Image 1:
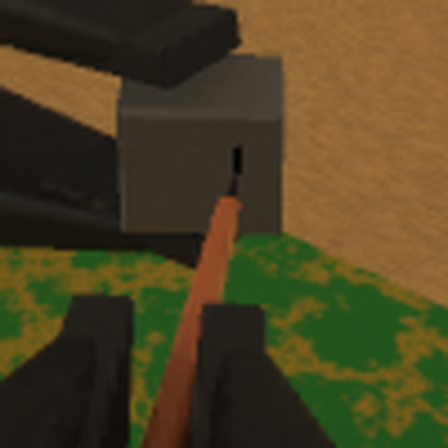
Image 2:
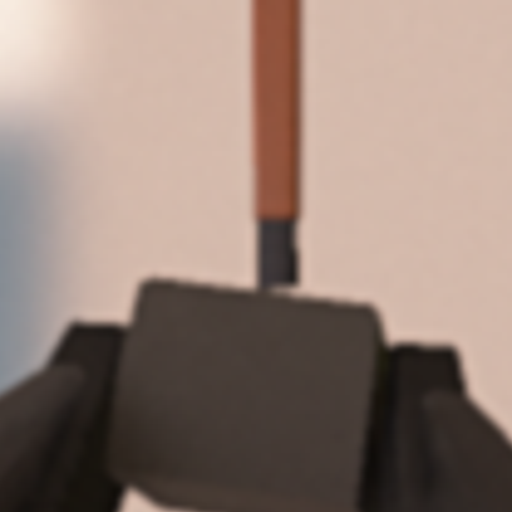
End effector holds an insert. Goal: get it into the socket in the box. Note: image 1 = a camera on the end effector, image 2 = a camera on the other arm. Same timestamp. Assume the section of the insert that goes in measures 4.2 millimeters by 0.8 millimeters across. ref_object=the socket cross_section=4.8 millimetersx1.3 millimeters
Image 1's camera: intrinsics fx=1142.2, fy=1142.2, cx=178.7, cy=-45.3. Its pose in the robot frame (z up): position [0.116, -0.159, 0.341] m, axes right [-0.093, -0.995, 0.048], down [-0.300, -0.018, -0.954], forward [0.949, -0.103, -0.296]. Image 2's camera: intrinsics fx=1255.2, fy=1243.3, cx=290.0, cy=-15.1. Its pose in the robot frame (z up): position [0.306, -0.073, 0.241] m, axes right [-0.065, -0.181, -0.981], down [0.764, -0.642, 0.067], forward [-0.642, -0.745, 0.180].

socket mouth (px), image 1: (236, 160)
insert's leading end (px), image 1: (234, 188)
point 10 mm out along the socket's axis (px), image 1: (235, 205)
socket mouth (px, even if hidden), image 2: (255, 334)
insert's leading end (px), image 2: (277, 288)
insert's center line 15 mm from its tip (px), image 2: (277, 141)
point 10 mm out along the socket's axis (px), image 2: (273, 235)
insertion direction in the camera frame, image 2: [-0.16, 0.86, -0.49]
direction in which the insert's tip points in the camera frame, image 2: [0.00, 0.90, -0.43]
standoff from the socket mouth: 4.6 mm
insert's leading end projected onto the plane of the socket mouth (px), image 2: (268, 335)
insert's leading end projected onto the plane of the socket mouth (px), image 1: (235, 168)
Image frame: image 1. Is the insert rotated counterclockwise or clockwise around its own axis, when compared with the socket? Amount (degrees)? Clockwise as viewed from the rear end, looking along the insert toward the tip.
Unclear from this view: probably between 19° clockwise and 15° counterclockwise. I'd look again from closer, or from another side.
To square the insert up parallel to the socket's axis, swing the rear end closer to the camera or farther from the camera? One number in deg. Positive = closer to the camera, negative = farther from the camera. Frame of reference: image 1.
-9
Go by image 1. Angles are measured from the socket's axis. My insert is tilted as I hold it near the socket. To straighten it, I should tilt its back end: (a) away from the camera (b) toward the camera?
a
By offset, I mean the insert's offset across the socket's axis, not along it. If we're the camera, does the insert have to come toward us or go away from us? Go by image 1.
toward us
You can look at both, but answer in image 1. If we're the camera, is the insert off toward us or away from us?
away from us
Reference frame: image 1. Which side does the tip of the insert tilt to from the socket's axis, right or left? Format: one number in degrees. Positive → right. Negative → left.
6
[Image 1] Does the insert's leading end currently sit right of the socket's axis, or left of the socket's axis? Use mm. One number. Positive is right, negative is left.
-0.2
